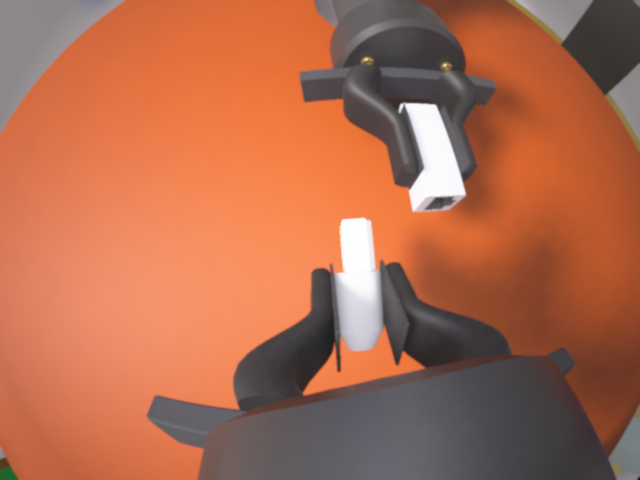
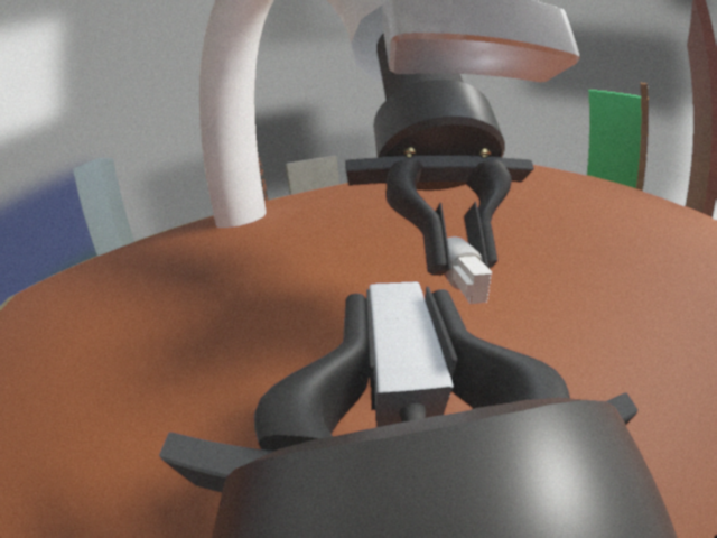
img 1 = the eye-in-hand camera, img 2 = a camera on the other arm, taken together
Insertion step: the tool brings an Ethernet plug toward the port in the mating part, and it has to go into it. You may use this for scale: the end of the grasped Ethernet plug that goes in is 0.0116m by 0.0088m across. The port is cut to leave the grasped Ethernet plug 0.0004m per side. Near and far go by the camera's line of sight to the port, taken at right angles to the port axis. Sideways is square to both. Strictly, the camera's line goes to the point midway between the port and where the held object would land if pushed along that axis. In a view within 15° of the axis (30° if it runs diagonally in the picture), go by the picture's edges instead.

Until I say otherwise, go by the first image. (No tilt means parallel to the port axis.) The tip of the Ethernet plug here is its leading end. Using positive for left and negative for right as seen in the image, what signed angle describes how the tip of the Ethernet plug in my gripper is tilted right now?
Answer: -2°
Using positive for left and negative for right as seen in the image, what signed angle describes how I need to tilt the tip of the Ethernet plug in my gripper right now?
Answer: 2°
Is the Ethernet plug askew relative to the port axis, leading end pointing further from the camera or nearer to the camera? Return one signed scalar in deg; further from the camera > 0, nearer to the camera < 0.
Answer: -5
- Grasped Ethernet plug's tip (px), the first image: (351, 223)
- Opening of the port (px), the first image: (438, 203)
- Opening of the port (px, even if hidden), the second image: (393, 304)
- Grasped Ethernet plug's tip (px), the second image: (481, 288)
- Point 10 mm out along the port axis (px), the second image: (390, 287)
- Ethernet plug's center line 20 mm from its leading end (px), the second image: (461, 266)
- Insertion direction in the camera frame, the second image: [0.00, 0.47, -0.88]
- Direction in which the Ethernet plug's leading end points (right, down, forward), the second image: [0.00, 0.38, -0.92]
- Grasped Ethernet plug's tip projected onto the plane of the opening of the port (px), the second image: (486, 296)
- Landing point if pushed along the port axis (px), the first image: (350, 208)
